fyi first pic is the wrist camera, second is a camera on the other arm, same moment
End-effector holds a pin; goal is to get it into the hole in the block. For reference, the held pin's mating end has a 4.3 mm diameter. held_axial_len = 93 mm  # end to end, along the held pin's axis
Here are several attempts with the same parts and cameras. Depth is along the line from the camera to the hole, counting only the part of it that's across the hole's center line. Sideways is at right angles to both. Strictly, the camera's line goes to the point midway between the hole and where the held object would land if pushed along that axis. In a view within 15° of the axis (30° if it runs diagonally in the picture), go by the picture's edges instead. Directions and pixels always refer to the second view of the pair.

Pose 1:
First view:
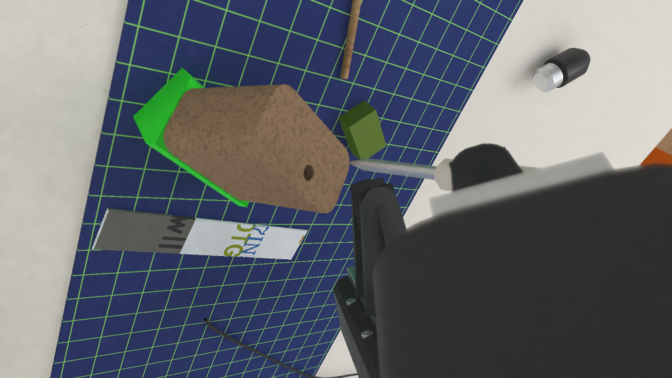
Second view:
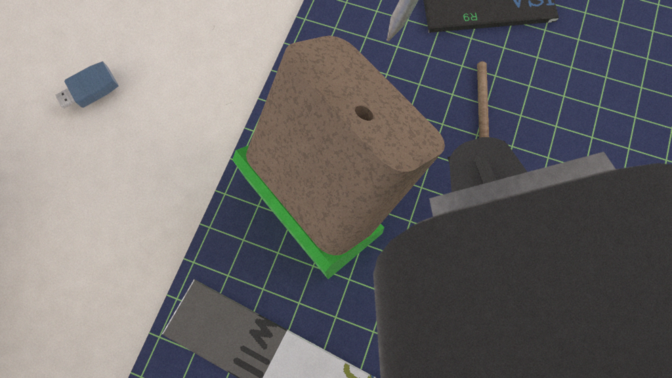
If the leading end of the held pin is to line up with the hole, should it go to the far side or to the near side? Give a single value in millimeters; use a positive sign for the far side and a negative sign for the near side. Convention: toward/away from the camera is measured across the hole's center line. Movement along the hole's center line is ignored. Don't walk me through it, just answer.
-4.9
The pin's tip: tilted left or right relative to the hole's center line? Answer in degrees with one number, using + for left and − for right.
-2
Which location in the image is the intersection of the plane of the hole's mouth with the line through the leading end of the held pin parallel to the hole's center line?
[355, 96]

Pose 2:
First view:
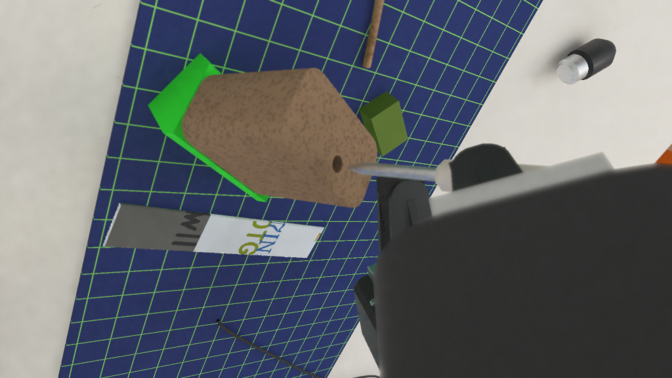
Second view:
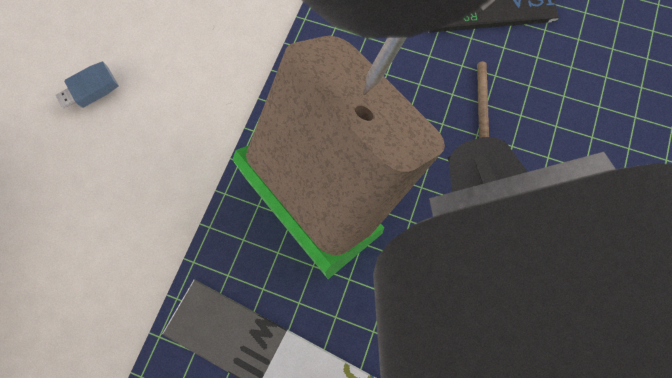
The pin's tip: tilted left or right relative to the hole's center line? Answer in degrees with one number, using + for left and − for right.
0
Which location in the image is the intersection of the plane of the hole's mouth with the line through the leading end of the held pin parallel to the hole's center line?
[355, 109]

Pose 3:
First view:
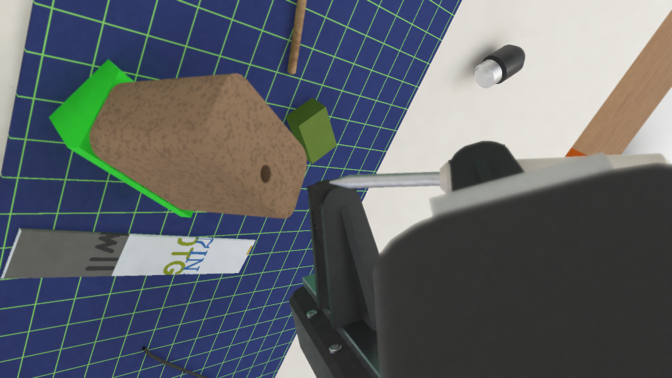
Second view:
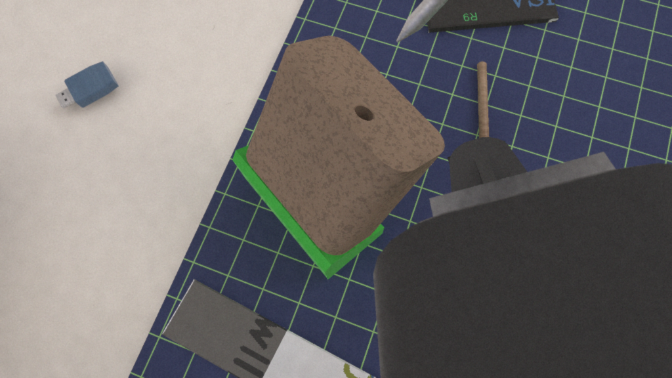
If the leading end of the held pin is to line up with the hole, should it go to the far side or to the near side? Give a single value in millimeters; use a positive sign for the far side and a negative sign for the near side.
2.0
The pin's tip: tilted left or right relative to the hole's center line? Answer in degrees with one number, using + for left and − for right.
12
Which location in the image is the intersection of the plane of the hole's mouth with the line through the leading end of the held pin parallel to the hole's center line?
[355, 111]
